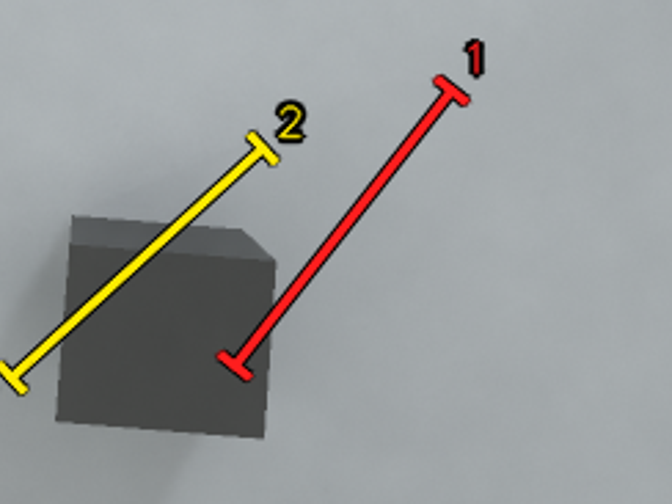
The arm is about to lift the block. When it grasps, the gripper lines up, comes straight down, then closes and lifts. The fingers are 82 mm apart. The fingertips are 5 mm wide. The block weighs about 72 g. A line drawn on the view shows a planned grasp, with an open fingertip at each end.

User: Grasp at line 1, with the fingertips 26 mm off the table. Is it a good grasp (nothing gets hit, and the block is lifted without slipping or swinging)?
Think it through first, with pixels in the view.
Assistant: Open fingertips: [234, 365] and [451, 90]
Way in: a finger hits the block at [239, 418].
Answer: No
